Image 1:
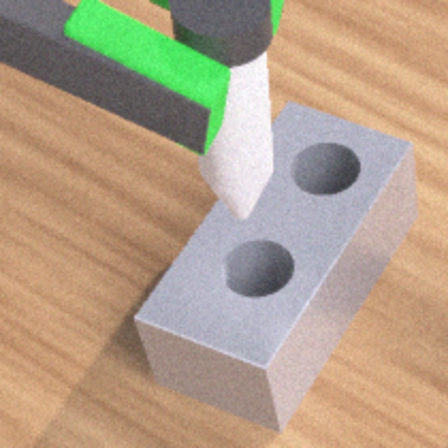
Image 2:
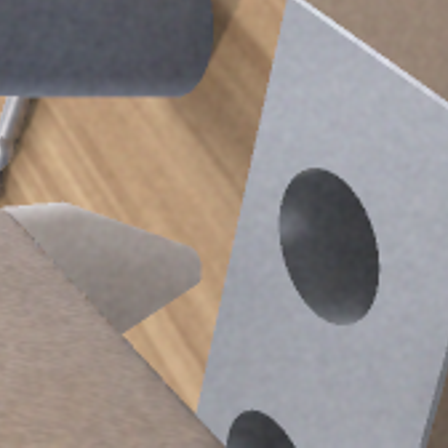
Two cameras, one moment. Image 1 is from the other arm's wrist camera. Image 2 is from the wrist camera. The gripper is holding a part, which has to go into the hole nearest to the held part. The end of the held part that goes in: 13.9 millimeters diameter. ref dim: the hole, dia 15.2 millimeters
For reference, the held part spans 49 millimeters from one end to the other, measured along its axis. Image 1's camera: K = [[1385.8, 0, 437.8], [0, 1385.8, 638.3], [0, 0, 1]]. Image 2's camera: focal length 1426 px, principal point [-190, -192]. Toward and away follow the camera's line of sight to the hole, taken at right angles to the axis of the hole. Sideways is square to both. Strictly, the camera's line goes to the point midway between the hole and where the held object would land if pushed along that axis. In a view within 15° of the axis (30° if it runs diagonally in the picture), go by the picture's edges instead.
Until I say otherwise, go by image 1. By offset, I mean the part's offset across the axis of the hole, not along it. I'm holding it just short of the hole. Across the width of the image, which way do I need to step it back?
To the right.

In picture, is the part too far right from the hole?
No

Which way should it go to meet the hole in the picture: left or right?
Right

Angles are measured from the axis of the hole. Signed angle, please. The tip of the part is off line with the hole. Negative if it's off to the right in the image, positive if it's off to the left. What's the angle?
5°

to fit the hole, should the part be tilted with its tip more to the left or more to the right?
right
